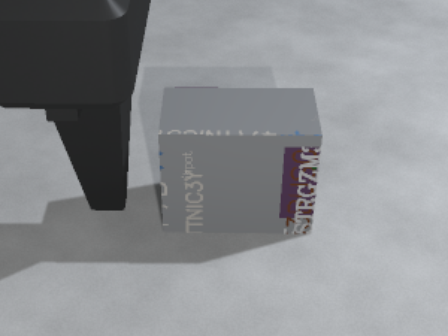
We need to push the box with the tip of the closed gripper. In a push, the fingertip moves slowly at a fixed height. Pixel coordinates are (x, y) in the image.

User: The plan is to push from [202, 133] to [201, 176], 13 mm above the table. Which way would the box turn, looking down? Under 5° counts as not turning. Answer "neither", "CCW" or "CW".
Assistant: CCW
